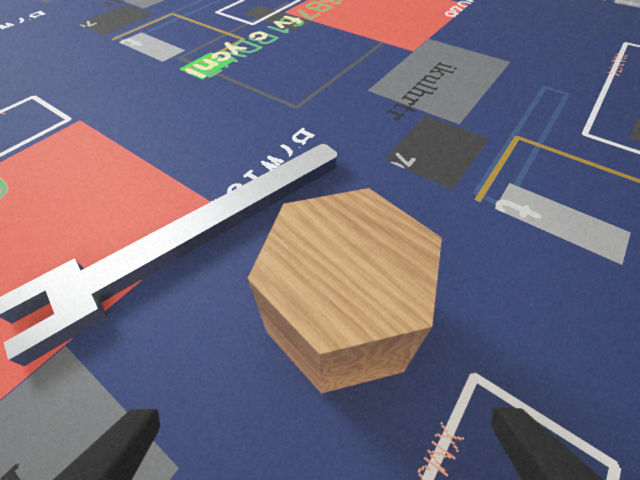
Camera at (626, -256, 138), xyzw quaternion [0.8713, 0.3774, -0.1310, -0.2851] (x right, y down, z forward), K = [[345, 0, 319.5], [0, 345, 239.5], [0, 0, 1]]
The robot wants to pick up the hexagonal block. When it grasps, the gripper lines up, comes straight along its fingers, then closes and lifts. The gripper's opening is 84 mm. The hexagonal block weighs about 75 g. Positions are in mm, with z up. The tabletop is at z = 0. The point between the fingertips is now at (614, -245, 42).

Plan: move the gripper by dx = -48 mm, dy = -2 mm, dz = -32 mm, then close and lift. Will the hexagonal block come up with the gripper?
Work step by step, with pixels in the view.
Open fingertips: (127, 337) and (345, 335)
Their height above the table: 10 mm
Way in: a finger hits the hexagonal block at (351, 364).
Answer: No
